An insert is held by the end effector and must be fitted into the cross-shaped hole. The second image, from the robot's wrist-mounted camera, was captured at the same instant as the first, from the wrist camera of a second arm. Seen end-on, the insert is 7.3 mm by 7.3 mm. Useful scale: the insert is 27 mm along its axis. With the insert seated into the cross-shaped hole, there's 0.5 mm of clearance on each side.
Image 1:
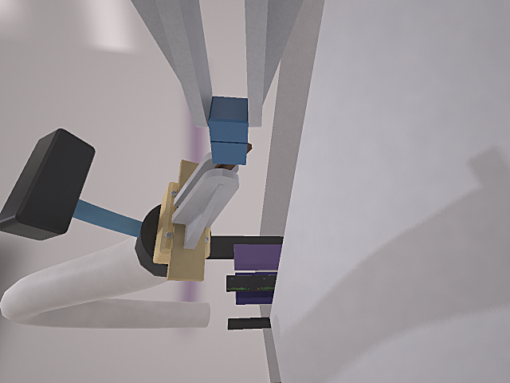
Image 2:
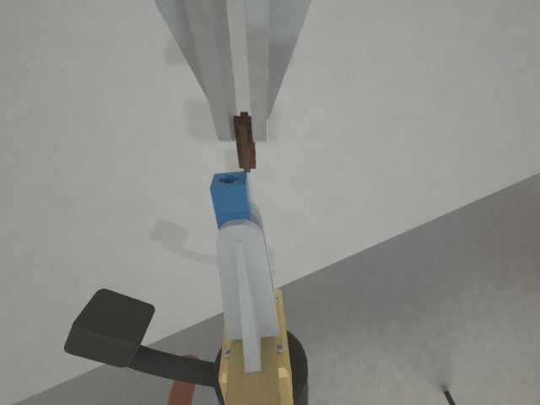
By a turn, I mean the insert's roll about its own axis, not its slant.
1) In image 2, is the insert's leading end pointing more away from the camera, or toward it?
away
